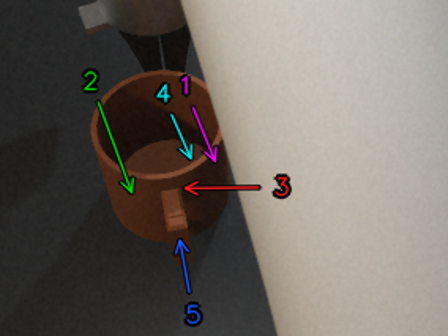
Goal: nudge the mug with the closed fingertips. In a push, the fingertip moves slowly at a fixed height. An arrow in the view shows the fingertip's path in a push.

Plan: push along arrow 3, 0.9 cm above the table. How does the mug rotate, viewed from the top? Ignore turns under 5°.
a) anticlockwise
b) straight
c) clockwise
b
